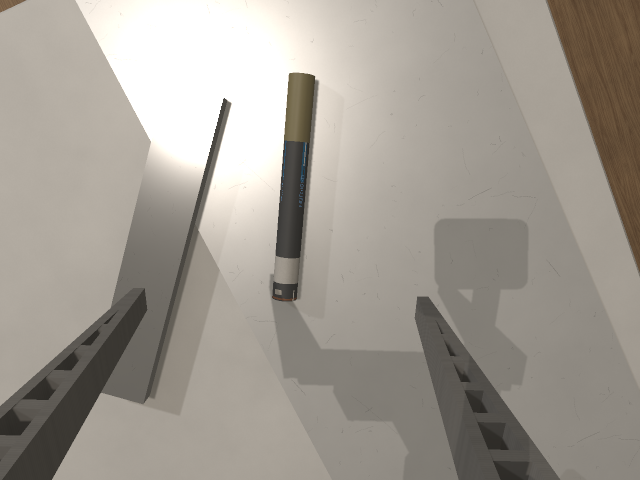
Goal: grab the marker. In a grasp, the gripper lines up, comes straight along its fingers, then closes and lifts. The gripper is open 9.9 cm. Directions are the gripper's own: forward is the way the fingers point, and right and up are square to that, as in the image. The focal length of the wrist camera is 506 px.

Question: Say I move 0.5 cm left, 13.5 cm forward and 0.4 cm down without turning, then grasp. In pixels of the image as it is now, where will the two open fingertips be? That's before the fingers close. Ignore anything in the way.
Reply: [210, 193] and [371, 198]

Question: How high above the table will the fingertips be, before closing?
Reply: 1.5 cm

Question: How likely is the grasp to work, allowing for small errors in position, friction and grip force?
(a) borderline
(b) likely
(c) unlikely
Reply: c

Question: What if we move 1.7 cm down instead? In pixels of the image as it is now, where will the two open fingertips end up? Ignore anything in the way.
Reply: [150, 337] and [411, 345]

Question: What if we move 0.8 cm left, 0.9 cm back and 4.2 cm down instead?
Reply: [129, 406] and [387, 413]

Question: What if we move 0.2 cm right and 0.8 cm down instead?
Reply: [154, 319] and [419, 326]
